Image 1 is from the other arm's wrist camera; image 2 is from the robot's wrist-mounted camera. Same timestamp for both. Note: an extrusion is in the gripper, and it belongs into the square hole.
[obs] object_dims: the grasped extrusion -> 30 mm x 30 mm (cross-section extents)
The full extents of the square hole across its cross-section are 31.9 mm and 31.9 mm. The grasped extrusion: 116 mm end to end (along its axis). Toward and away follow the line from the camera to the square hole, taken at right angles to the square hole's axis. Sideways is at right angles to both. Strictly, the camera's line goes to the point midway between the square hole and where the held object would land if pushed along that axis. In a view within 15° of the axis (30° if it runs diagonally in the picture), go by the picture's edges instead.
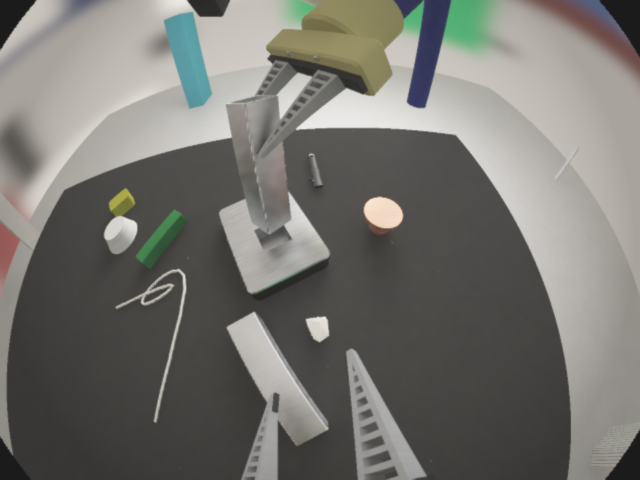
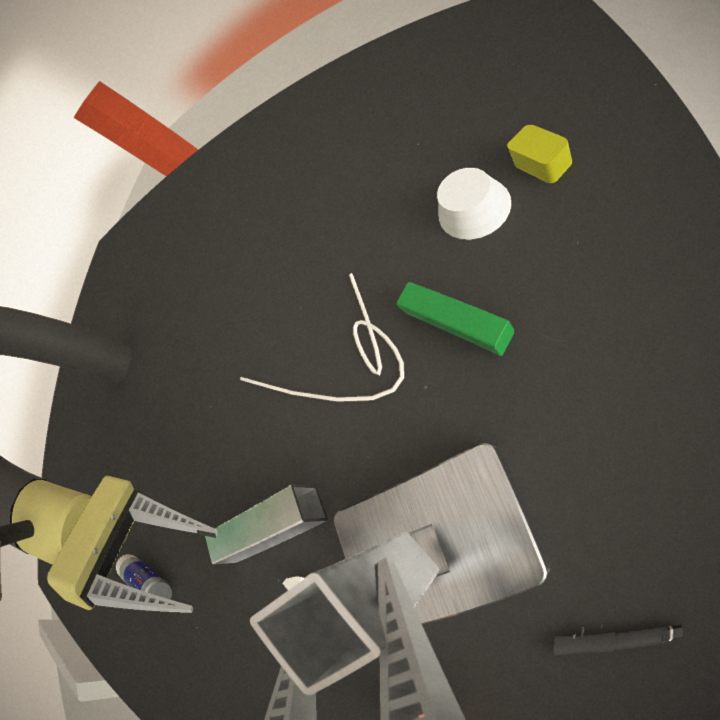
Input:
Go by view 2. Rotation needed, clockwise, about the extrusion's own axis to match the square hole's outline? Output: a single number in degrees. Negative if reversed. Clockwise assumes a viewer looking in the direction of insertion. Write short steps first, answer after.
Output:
Across its tip, its midline runs from (385, 546) to (420, 586)
Matched to the square hole, that would run from (393, 542) to (412, 590)
So it's rolled about 19° anticlockwise
Final answer: 19

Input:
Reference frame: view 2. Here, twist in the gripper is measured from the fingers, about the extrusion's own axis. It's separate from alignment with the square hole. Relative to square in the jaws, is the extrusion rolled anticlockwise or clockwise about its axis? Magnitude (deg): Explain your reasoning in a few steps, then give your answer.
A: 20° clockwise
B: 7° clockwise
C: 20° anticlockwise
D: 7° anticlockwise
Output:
Across its tip, its midline runs from (385, 546) to (420, 586)
Square in the fingers, that would run from (388, 544) to (417, 588)
So it's rolled about 7° anticlockwise
Final answer: D

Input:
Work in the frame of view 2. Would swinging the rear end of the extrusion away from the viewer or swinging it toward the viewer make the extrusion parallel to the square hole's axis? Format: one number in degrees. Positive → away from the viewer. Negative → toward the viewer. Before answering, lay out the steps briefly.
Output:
Tip at (402, 566)
50 mm back along its center line: (377, 587)
If it were straight, that would be at (351, 583)
The difference has a component of 20.8 px toward the viewer
At about 1.88 px/mm, that's 20.8 / 1.88 = 11.1 mm
Its rear end leans asin(11.1 / 50) = 13° that way, so its tip points away from the viewer
Final answer: 13

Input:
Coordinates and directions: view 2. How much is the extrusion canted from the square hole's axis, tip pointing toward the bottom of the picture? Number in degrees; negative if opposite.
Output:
-6

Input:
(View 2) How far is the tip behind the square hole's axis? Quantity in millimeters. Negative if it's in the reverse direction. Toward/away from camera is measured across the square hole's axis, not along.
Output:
-0.1

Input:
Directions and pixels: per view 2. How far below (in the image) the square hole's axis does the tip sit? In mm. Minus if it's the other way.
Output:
2.8

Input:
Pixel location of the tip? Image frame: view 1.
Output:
(271, 220)

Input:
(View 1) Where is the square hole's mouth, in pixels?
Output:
(272, 234)

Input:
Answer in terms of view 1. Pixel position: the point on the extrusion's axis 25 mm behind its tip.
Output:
(267, 199)

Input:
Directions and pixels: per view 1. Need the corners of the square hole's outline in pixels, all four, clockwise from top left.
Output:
(253, 230), (280, 218), (292, 239), (264, 252)

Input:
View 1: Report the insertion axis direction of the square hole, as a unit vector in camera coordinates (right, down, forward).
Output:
[0.01, 0.53, 0.85]

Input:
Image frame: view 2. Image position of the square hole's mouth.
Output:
(417, 556)

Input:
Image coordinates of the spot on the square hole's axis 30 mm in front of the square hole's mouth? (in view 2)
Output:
(394, 564)

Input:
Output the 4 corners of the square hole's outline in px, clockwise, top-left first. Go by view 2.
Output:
(387, 540), (431, 523), (450, 572), (404, 587)

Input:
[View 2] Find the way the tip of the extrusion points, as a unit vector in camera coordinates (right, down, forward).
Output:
[0.32, 0.31, 0.90]

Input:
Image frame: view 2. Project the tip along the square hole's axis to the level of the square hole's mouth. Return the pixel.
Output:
(419, 560)

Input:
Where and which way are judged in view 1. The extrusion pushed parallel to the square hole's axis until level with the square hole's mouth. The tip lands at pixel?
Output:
(274, 233)

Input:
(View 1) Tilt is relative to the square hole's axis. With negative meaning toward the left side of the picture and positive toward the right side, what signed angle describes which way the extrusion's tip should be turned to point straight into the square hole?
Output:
+4°

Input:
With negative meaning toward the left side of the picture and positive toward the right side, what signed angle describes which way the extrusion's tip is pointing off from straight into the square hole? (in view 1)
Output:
-4°
